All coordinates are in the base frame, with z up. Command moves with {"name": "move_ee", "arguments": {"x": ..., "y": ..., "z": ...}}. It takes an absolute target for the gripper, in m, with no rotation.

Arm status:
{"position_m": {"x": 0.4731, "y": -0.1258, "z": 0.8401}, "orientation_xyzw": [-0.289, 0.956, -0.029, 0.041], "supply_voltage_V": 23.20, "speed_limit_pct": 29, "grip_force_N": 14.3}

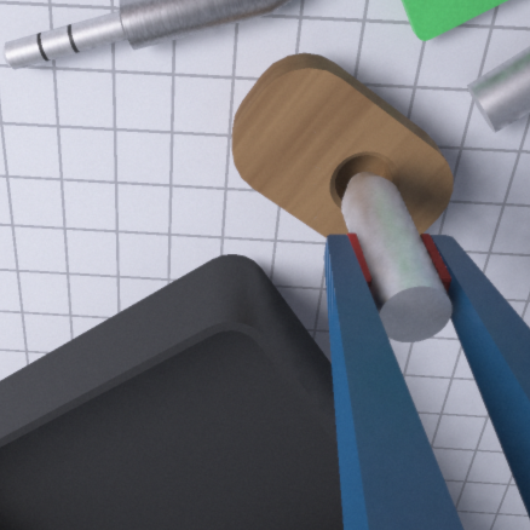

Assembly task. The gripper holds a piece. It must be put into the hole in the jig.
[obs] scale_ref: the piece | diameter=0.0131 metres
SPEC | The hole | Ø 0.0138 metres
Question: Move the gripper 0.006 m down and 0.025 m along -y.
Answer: {"name": "move_ee", "arguments": {"x": 0.4731, "y": -0.1508, "z": 0.8341}}

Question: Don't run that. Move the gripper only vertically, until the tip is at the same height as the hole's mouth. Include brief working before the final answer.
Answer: Now at {"x": 0.4731, "y": -0.1258, "z": 0.8401}
Move by {"x": 0.0000, "y": 0.0000, "z": -0.0073}
x: 0.4731 + 0.0000 = 0.4731
y: -0.1258 + 0.0000 = -0.1258
z: 0.8401 - 0.0073 = 0.8328
Final answer: {"name": "move_ee", "arguments": {"x": 0.4731, "y": -0.1258, "z": 0.8328}}
